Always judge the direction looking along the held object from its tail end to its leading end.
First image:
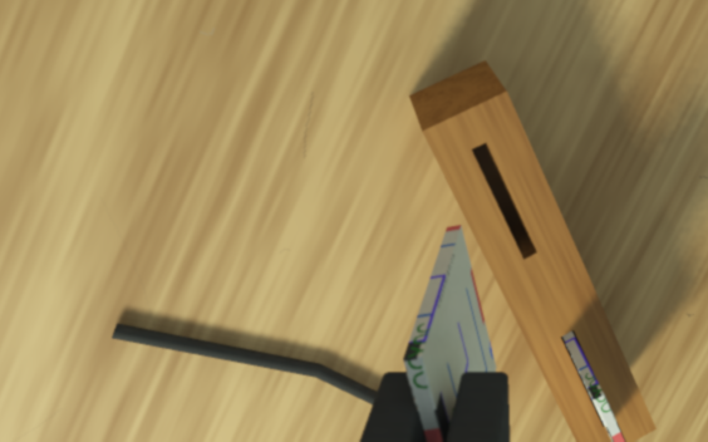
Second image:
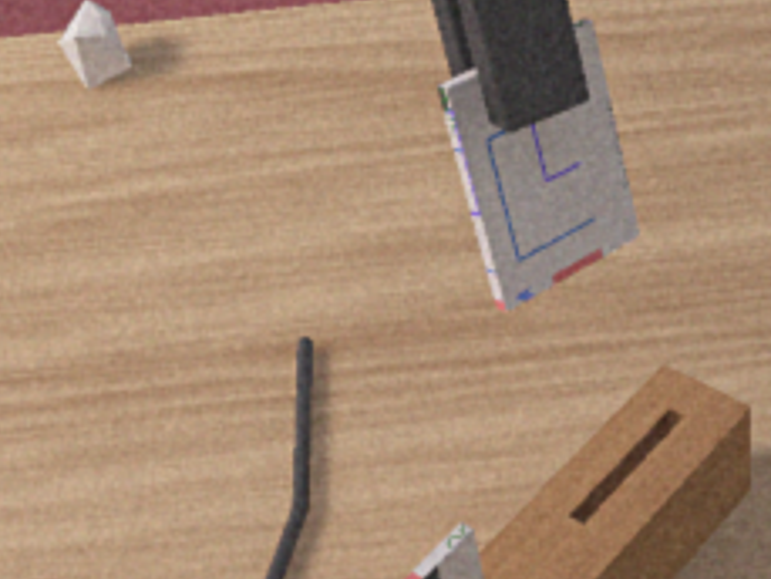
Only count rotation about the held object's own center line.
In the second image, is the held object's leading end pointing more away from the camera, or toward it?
Away

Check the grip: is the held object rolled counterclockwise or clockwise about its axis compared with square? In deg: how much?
Counterclockwise, 10 degrees

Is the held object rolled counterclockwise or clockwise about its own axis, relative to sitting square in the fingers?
Counterclockwise
